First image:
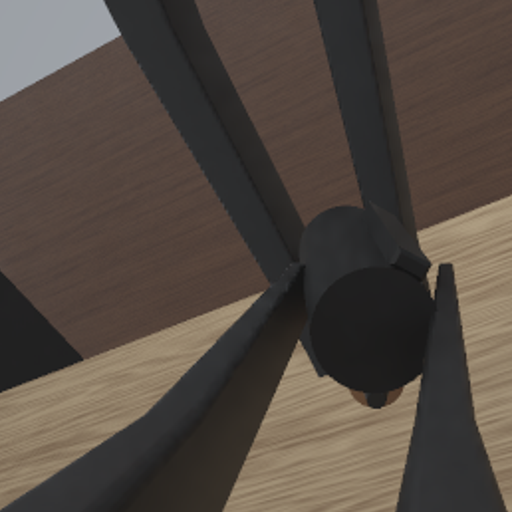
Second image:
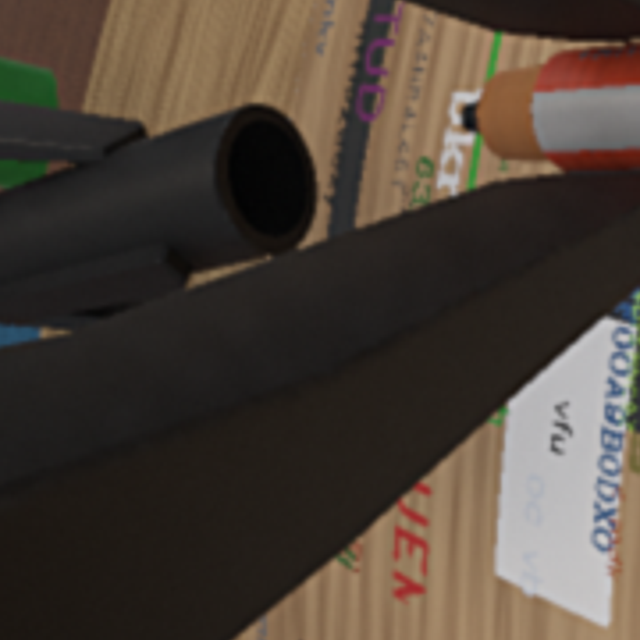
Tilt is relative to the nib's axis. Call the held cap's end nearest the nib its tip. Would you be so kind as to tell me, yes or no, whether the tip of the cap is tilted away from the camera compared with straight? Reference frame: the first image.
Yes
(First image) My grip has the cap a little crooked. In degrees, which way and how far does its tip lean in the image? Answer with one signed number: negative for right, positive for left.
5°
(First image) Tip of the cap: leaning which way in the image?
Left
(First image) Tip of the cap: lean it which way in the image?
Right
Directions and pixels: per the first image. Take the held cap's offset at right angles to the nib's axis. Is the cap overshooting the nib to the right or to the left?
left
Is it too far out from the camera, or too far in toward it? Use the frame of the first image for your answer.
Too far in toward the camera, 29 mm.
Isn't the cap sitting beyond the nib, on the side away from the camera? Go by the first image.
No
